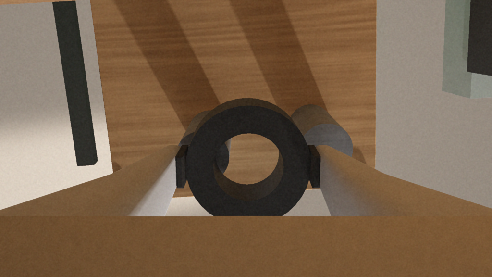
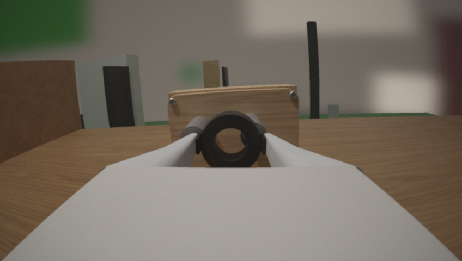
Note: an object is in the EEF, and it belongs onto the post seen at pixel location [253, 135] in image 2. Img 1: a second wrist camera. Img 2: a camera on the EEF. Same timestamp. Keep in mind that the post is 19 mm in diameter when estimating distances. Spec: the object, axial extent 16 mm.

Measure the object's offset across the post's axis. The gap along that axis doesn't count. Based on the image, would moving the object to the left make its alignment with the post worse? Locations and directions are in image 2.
Yes
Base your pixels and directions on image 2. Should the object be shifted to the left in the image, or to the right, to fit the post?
It should be shifted to the right.
